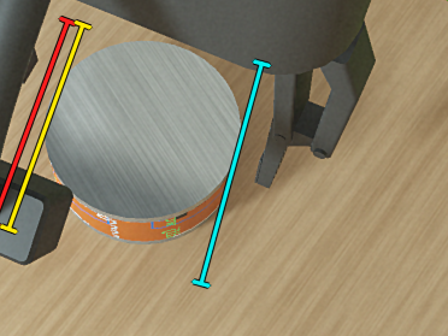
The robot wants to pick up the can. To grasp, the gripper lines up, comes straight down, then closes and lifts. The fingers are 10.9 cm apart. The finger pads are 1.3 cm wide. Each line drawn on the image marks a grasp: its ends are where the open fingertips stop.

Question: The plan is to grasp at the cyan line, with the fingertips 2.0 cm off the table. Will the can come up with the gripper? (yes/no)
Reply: no
